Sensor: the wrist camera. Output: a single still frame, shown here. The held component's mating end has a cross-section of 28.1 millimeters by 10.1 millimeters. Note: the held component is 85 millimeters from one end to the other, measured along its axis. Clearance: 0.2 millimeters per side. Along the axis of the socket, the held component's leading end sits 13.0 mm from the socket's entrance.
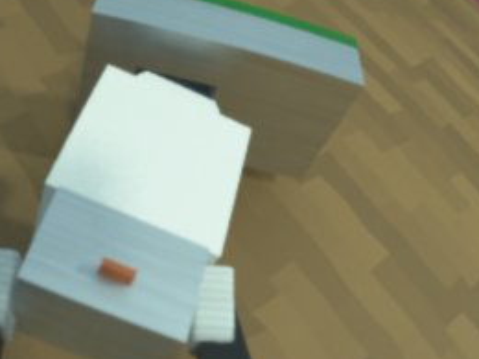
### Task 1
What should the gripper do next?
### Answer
Tilt the held component's rear end 9° right, pivoting on its tip. Turn it 7° counterclockwise, as seen from its rear end. Move the held component 1.4 mm left and 8.8 mm farther from the camera. Then slide it straight in.

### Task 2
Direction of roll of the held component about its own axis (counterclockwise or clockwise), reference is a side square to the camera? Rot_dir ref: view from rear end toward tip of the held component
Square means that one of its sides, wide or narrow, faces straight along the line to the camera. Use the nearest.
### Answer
Clockwise

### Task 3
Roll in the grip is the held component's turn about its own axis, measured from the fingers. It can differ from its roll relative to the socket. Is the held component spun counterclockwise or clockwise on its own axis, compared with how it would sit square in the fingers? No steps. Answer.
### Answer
Clockwise
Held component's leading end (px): (176,95)
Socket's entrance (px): (173,87)
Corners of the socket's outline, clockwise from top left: (136,67), (216,86), (208,107), (131,88)
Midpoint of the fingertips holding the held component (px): (105,268)
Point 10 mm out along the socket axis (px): (170,107)
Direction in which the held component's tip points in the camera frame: [0.20, -0.81, 0.55]
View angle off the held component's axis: 43°
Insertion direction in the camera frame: [0.05, -0.84, 0.54]
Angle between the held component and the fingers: 12°
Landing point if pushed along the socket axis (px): (180,69)
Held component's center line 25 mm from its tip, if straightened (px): (167,153)
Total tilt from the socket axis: 9°
